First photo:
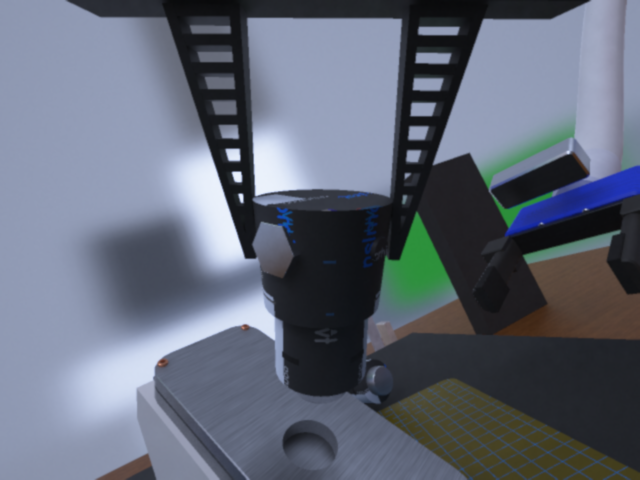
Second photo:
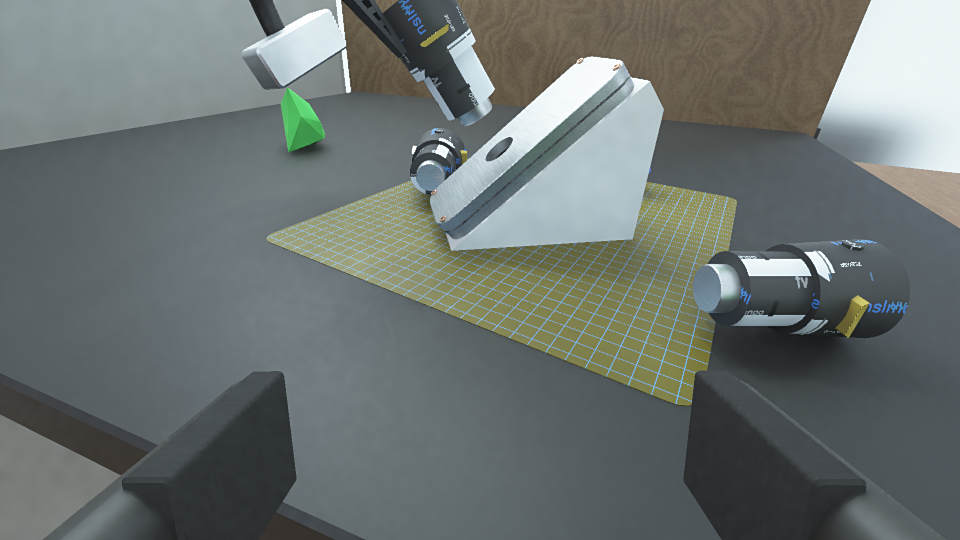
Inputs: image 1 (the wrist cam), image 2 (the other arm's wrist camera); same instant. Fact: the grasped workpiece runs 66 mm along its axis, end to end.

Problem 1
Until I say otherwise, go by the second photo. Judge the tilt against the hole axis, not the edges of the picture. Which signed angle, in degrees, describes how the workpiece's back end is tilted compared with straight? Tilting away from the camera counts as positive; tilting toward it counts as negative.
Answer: +3°

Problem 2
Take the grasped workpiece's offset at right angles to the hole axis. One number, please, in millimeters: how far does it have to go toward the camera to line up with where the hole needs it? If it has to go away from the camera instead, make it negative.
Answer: -2.6 mm

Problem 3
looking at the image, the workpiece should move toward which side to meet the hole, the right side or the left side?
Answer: the left side

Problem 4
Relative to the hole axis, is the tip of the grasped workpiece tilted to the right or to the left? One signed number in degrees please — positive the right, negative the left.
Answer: -8
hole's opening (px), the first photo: (310, 443)
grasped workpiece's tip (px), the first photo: (320, 384)
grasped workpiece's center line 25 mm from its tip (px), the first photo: (321, 320)
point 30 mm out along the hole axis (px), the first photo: (322, 376)
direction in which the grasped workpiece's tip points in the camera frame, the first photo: [-0.01, 0.96, 0.27]
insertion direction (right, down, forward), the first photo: [-0.15, 0.94, 0.32]
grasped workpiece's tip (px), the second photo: (477, 116)
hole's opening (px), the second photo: (498, 149)
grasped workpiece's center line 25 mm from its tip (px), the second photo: (453, 75)
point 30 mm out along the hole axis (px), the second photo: (467, 109)
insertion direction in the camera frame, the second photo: [0.62, 0.60, 0.50]
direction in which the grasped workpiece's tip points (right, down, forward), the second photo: [0.52, 0.71, 0.48]
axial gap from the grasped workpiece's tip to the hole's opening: 24.0 mm
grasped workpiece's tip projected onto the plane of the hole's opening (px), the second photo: (502, 148)
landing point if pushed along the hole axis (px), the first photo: (311, 435)
